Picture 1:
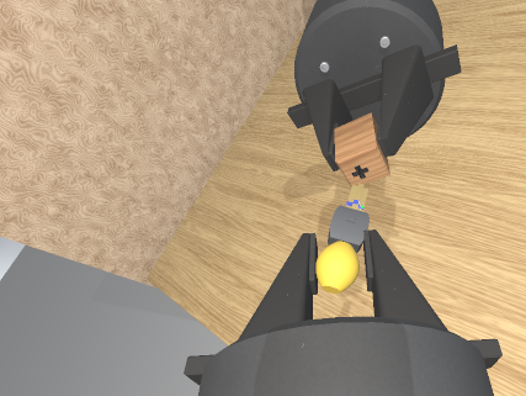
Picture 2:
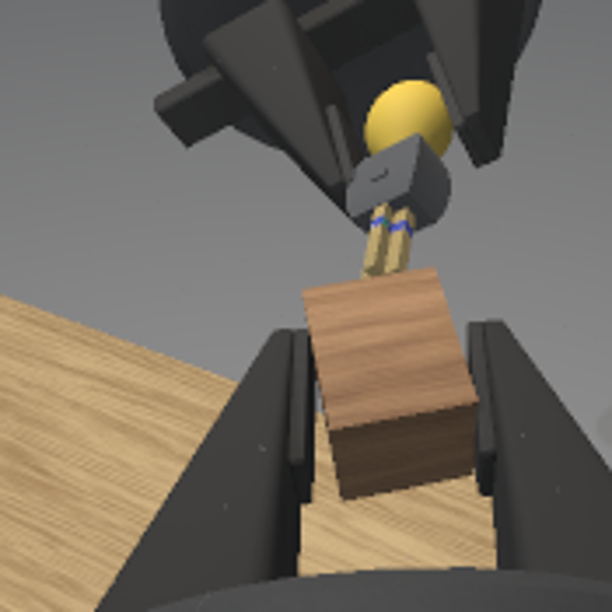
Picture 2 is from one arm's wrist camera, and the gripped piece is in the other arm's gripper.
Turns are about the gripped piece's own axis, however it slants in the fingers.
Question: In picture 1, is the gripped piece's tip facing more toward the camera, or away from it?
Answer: Away

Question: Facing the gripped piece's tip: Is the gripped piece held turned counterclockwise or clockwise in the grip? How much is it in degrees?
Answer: 10° counterclockwise
